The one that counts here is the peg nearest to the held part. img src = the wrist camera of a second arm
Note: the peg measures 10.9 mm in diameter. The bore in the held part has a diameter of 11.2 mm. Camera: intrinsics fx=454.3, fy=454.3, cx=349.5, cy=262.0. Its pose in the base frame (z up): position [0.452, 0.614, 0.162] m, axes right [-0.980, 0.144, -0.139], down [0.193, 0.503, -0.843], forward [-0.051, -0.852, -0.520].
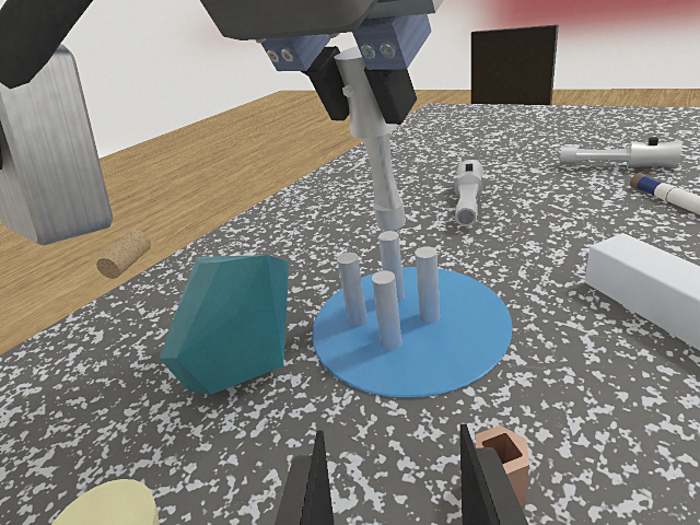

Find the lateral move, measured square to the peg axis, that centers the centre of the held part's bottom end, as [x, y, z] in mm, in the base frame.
[1.2, -6.0, 0.0]
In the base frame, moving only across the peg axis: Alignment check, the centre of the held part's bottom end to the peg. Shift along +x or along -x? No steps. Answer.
+x
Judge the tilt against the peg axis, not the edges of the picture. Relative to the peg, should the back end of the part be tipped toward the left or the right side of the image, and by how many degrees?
Toward the right side, 4 degrees
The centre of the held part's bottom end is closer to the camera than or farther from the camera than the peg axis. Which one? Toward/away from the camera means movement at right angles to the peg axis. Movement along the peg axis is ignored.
Closer
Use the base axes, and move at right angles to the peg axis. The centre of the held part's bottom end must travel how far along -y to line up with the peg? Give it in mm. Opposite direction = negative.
+6.0
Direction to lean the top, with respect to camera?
Away from the camera.
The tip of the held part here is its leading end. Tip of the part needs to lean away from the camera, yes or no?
No
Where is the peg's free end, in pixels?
x=388, y=235
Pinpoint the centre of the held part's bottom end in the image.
x=391, y=223
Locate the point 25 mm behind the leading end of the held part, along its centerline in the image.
x=383, y=179
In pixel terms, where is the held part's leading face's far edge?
x=390, y=215
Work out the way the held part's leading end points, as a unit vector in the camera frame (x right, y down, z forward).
[0.21, 0.79, 0.58]
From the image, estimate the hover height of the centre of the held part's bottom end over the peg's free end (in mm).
10.4
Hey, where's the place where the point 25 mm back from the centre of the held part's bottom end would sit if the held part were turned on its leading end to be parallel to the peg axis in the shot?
x=386, y=177
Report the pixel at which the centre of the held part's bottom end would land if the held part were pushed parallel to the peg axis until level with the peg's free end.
x=393, y=240
